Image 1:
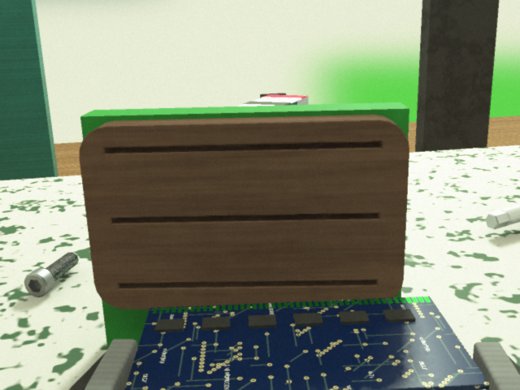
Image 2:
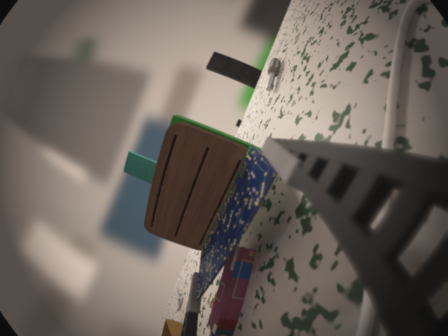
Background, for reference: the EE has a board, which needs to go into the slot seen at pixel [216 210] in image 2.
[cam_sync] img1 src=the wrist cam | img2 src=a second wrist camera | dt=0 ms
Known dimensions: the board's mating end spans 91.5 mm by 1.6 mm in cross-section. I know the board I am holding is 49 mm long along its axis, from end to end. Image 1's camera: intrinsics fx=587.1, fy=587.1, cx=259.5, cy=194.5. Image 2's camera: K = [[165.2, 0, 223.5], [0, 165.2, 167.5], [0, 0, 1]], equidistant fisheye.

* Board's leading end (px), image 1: (290,304)
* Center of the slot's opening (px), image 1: (246,284)
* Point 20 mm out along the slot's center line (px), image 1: (243,311)
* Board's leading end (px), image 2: (223,206)
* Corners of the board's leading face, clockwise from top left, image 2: (248,148), (251,149), (204,248), (202,247)
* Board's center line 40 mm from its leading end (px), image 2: (226,246)
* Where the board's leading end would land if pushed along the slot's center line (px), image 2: (223,195)
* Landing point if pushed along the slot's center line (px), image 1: (289,282)

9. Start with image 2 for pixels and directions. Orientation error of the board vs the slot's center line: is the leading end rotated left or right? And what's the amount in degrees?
Left, 1.4°

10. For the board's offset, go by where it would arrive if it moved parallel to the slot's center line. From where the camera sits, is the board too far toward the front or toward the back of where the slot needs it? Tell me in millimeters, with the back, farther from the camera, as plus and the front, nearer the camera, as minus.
-14.3 mm

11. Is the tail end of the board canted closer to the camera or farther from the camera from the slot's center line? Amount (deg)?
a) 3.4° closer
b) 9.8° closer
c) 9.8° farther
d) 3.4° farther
a

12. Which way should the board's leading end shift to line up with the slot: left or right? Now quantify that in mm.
Left, 4.9 mm

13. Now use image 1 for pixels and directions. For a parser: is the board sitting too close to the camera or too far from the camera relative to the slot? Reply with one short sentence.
It is too close to the camera.

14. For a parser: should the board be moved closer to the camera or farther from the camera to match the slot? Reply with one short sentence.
It should be moved farther from the camera.
